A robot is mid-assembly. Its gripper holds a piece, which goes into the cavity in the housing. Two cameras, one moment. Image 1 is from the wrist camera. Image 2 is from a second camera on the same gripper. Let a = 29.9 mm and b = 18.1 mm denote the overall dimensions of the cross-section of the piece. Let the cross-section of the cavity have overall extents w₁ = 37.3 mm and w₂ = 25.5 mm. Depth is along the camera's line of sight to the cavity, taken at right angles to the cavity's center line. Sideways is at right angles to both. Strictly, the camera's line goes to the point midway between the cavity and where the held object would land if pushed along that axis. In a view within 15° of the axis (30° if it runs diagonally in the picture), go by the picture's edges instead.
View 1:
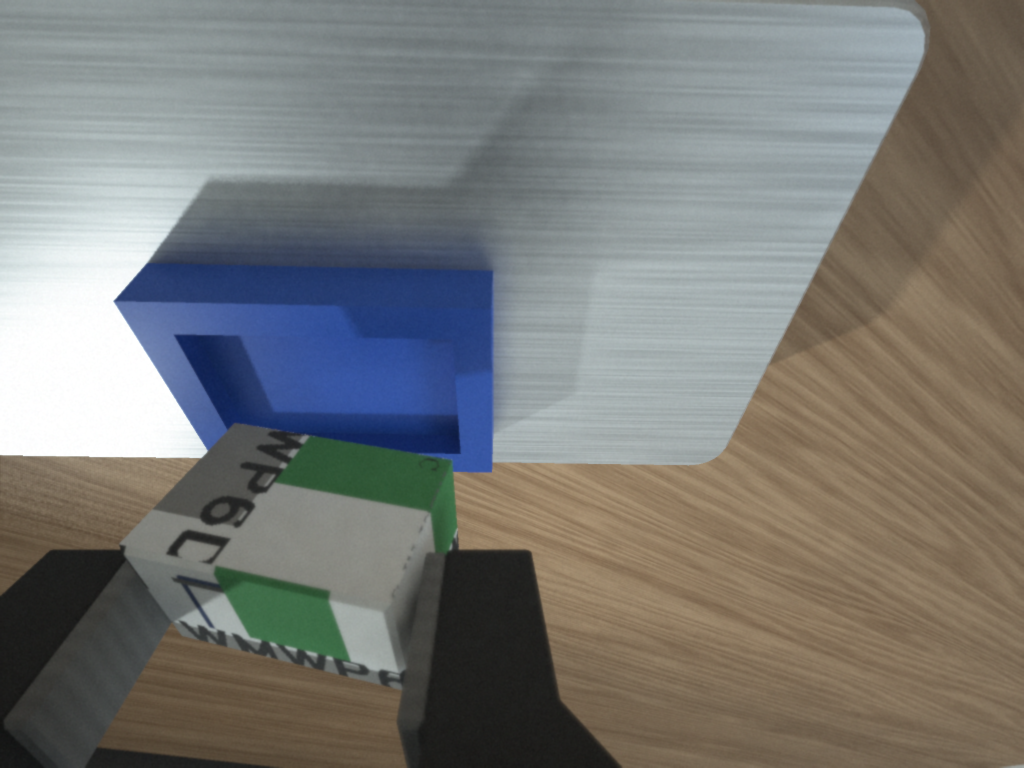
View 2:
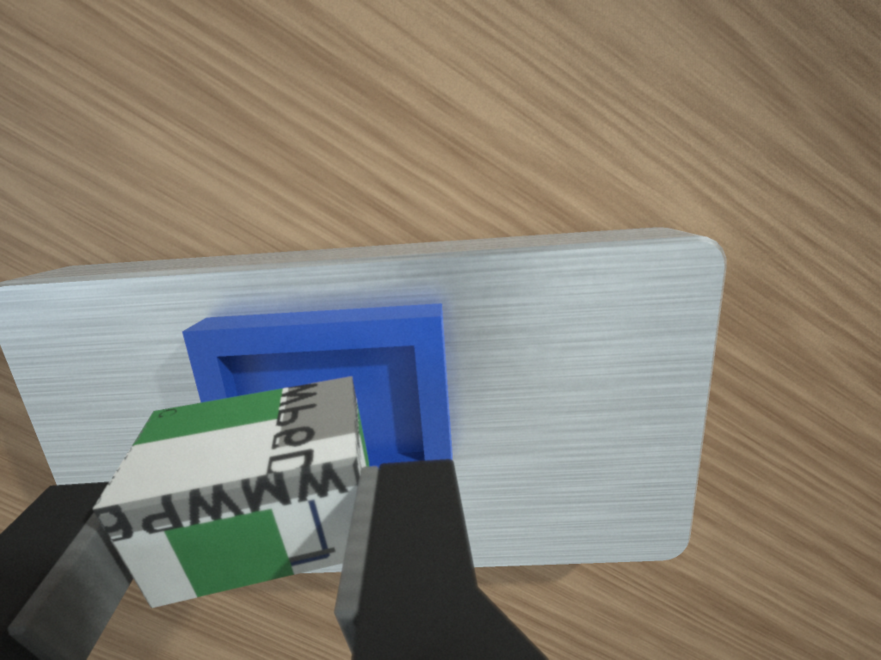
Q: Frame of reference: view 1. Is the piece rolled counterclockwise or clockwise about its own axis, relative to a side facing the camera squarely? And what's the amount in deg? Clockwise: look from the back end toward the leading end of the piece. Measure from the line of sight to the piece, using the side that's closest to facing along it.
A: 29.1° counterclockwise
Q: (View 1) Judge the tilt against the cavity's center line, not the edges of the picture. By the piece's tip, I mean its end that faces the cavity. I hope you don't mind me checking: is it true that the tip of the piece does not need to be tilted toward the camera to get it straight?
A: No
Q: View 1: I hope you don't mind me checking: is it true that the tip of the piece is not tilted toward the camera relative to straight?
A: Yes
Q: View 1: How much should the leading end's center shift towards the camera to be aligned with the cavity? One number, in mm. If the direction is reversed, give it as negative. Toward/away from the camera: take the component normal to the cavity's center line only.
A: +1
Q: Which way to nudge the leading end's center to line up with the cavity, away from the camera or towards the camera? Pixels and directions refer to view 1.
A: towards
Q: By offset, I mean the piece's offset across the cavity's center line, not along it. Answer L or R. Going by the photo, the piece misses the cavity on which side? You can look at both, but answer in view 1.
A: R
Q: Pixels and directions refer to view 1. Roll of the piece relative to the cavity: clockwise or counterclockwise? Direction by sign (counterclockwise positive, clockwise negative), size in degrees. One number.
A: +1.4
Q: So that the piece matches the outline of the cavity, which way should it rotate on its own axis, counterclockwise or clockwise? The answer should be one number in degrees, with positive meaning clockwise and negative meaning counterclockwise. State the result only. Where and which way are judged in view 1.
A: +1.4
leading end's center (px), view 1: (353, 485)
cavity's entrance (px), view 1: (334, 401)
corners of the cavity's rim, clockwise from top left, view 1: (173, 334), (452, 339), (460, 453), (239, 450)
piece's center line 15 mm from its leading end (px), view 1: (296, 580)
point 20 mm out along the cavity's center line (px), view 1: (295, 518)
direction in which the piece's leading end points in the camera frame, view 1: [0.21, -0.59, 0.78]
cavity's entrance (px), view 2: (324, 411)
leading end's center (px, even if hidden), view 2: (270, 436)
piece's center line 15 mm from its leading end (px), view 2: (256, 504)
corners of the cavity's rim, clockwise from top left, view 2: (216, 356), (414, 345), (425, 463), (244, 471)
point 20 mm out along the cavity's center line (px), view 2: (290, 475)
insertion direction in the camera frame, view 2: [0.02, -0.32, 0.95]
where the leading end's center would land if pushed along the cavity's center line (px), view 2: (296, 399)
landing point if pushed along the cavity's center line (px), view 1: (371, 414)
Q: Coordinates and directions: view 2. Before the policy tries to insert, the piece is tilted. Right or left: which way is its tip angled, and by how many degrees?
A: Left, 14.6 degrees
